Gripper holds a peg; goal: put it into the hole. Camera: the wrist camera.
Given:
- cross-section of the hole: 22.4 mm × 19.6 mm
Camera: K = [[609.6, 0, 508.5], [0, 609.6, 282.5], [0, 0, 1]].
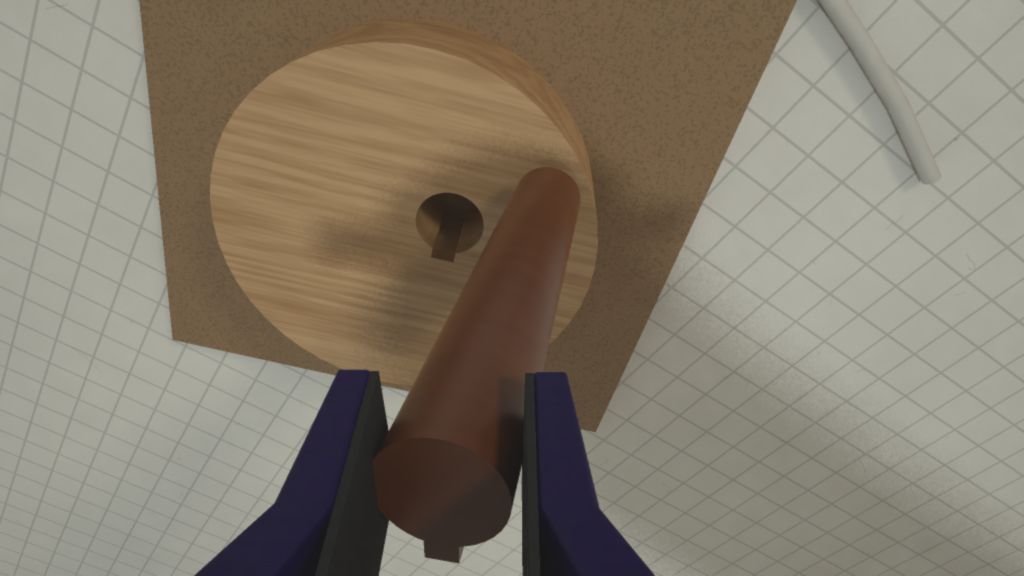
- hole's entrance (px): (449, 223)
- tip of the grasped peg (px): (547, 199)
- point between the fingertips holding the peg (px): (456, 429)
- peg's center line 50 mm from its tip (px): (514, 290)

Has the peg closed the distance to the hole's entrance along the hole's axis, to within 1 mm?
no
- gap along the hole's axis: 9 mm
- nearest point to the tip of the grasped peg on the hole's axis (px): (444, 239)
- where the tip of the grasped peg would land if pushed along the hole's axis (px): (547, 184)
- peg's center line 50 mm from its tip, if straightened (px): (543, 314)

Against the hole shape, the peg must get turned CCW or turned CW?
CW

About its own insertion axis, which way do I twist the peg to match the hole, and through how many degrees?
Clockwise, through 13 degrees.

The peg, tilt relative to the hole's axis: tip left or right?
right

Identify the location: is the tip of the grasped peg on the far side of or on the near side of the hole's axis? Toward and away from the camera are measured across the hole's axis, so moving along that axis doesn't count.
near side

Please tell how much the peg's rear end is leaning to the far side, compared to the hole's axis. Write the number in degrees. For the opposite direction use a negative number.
-5
